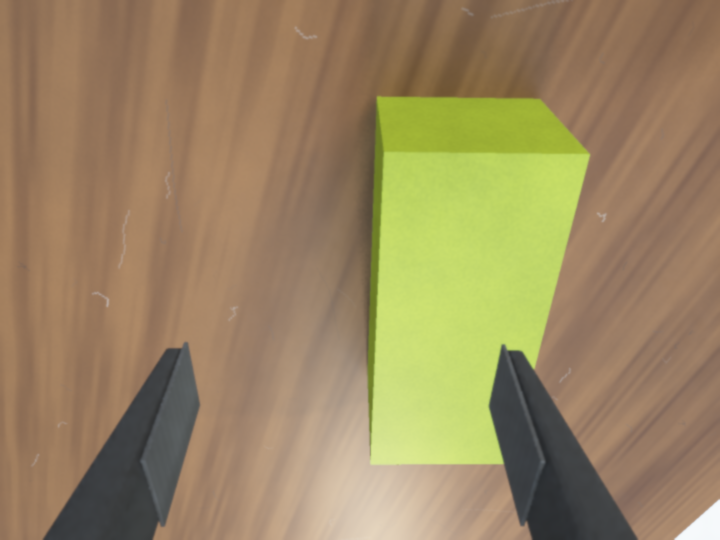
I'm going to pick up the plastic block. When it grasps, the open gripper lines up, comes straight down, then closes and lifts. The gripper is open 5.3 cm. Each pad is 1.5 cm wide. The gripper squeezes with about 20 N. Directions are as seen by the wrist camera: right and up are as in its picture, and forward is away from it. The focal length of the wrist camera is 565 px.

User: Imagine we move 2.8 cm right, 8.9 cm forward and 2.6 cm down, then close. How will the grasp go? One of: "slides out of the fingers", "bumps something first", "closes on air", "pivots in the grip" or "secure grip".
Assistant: secure grip

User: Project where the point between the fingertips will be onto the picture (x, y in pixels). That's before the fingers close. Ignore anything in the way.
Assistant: [435, 405]

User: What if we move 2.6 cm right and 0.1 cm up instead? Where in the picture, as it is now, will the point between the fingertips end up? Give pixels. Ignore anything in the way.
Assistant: [494, 367]

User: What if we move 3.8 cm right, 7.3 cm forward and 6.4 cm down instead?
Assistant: [475, 538]
